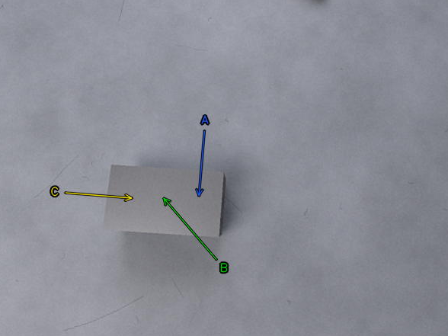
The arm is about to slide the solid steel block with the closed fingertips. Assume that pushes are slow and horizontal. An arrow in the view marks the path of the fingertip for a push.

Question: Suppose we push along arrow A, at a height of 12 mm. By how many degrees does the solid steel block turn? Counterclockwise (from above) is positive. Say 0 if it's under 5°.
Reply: -30
